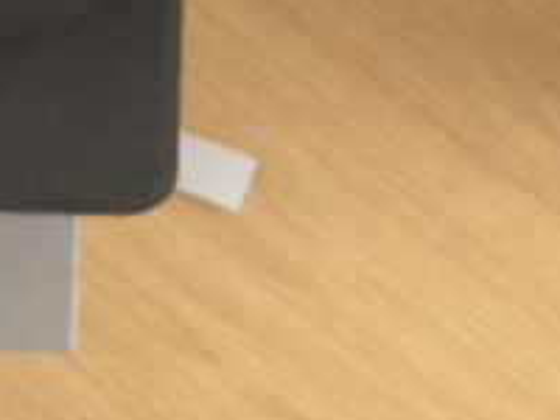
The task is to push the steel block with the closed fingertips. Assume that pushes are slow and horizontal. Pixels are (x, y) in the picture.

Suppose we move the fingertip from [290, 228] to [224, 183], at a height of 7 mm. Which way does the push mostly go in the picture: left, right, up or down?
left

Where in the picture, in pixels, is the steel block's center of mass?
[202, 168]

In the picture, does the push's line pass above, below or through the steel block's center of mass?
Through it

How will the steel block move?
It slides along with almost no turn.
